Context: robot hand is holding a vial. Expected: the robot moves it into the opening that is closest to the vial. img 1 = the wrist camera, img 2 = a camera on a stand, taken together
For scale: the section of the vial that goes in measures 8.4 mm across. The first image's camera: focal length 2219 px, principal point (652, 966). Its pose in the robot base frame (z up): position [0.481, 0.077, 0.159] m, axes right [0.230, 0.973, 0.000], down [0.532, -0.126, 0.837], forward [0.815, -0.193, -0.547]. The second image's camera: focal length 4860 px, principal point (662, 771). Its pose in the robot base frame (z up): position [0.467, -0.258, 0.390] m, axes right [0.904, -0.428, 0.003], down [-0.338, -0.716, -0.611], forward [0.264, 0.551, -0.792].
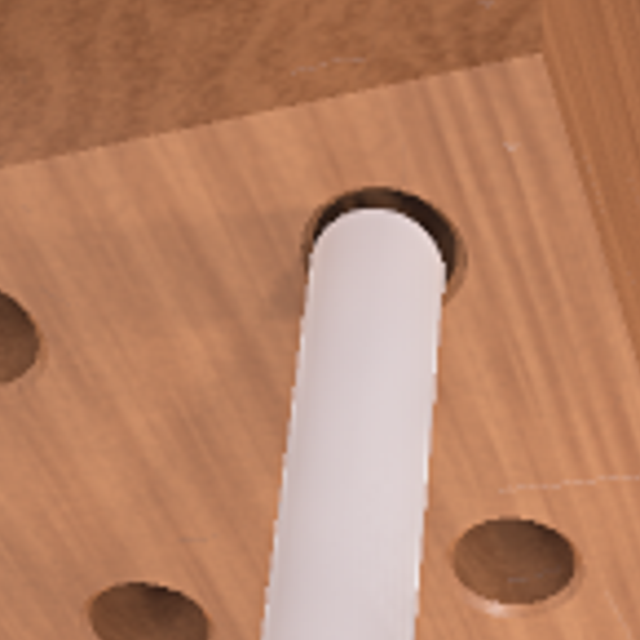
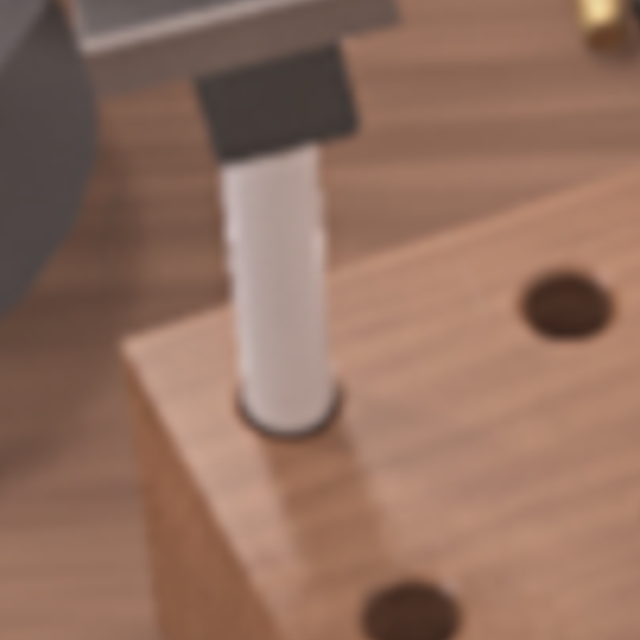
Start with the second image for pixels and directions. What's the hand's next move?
It's lined up and straight, so guide it straight in.
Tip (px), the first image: (378, 258)
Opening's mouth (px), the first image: (384, 256)
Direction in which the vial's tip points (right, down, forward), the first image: [0.00, -0.84, 0.55]
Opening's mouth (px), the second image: (289, 399)
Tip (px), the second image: (289, 401)
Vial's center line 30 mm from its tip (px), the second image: (270, 179)
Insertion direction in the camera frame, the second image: [0.00, 0.61, 0.79]
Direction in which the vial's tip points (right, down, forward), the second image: [0.00, 0.61, 0.79]
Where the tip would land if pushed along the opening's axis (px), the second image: (289, 402)
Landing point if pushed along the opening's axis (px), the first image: (379, 256)
